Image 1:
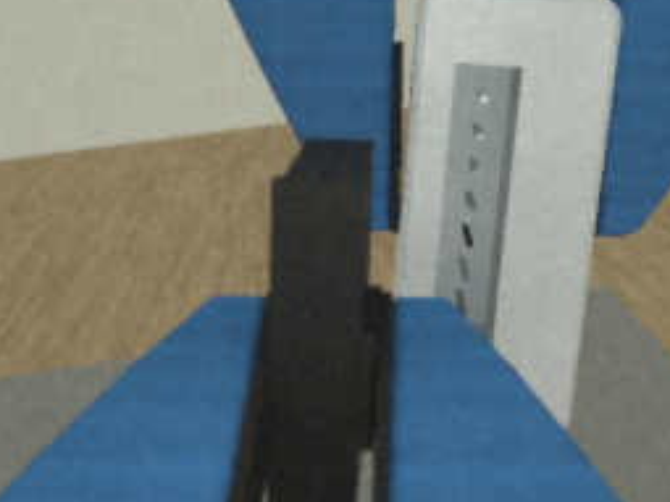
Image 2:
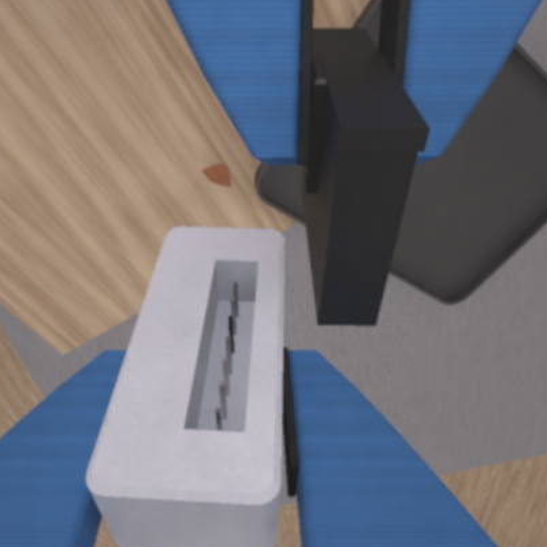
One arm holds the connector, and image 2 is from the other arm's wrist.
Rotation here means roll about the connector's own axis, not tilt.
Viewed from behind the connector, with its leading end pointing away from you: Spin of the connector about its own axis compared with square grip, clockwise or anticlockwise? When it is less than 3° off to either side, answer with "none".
none
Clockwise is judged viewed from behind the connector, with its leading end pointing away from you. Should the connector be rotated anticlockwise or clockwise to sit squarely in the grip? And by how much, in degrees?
2° anticlockwise
